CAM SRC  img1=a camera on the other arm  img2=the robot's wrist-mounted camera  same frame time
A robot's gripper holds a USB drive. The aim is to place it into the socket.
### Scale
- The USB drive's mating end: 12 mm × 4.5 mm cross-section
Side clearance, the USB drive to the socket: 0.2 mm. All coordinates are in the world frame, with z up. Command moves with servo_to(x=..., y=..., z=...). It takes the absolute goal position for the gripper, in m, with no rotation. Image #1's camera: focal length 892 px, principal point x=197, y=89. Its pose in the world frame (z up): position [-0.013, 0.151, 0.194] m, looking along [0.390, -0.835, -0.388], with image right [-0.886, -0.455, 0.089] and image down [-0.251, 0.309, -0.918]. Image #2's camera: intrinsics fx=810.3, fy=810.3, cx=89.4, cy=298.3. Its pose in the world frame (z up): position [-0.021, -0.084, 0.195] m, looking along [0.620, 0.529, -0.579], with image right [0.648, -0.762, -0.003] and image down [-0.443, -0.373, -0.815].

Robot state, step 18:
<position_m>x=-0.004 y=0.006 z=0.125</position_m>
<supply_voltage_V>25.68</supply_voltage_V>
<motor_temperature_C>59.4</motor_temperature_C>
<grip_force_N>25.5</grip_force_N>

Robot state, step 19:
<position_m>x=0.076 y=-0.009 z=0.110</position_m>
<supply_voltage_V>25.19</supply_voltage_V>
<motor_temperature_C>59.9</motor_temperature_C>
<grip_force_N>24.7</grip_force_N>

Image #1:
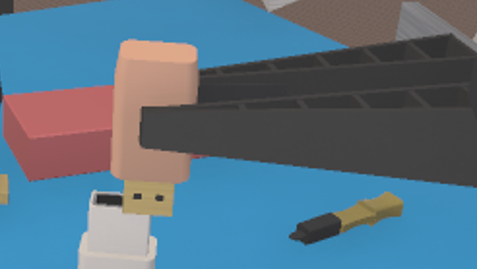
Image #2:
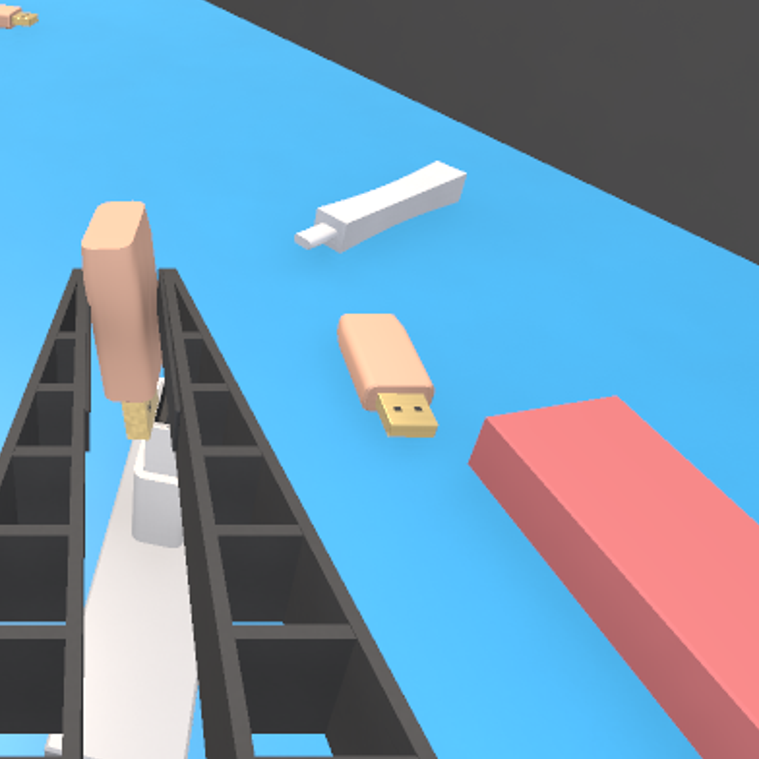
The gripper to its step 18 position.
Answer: servo_to(x=-0.004, y=0.006, z=0.125)
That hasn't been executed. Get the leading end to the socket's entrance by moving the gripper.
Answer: servo_to(x=0.084, y=-0.010, z=0.109)
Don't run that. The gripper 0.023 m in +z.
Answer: servo_to(x=0.076, y=-0.009, z=0.133)
